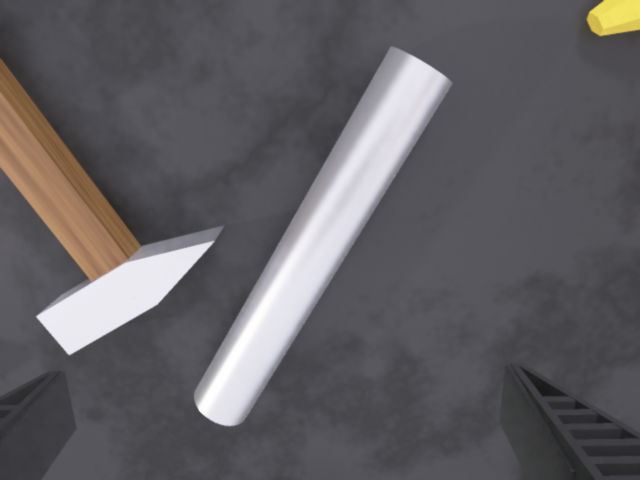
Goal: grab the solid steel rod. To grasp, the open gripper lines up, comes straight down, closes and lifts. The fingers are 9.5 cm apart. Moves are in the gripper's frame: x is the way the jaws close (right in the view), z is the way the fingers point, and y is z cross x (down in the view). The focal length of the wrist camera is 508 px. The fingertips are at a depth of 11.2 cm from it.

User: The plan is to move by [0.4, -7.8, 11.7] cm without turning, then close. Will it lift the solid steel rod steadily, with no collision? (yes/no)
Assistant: no
